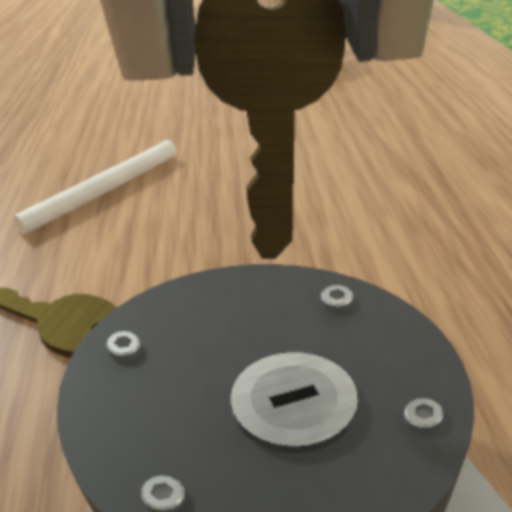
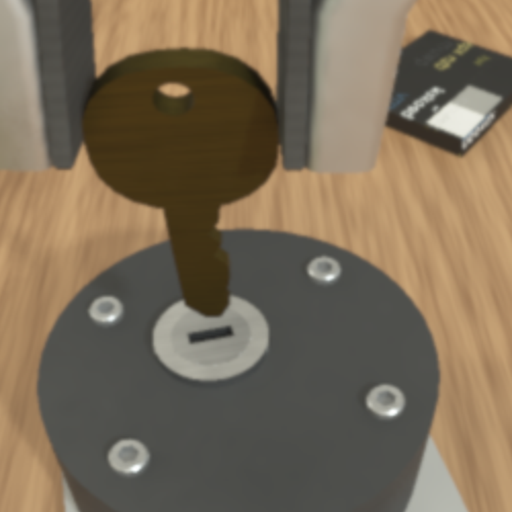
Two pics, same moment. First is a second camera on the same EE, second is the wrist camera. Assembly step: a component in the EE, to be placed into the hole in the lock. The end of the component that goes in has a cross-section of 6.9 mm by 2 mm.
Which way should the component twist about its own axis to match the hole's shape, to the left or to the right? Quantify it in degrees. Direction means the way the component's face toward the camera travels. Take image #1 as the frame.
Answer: Right, 13.0°
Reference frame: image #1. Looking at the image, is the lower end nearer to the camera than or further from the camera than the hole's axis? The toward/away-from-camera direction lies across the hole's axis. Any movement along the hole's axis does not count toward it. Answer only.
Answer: Further
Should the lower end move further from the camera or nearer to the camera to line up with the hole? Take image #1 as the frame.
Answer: Nearer
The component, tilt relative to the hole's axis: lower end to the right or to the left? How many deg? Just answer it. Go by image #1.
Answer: Left, 1.4°
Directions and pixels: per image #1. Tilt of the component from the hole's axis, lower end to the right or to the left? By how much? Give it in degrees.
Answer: Left, 1.4°
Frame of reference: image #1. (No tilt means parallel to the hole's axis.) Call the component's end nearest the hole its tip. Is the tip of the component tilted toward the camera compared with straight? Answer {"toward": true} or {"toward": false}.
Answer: {"toward": true}
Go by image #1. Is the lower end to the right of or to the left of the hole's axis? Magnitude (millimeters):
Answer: Left, 3.2 mm
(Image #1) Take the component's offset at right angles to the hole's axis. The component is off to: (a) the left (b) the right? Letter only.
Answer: a
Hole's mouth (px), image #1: (294, 396)
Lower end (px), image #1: (268, 255)
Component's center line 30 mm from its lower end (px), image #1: (269, 56)
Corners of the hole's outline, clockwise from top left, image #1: (268, 397), (313, 384), (320, 395), (273, 408)
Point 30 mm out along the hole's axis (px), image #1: (292, 246)
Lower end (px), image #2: (213, 311)
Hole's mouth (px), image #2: (210, 334)
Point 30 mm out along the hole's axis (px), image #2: (197, 190)
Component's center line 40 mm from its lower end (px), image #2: (171, 76)
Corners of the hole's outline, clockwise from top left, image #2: (187, 333), (231, 325), (234, 335), (189, 344)
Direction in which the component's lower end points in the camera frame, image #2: [0.08, 0.78, 0.62]
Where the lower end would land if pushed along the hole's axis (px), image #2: (221, 394)
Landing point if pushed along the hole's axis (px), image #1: (271, 342)
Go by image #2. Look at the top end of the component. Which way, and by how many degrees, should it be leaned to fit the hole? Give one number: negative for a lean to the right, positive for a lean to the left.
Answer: -3.2°
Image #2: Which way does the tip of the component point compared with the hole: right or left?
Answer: Right
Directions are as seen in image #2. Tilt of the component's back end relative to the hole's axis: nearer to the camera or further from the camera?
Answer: Nearer
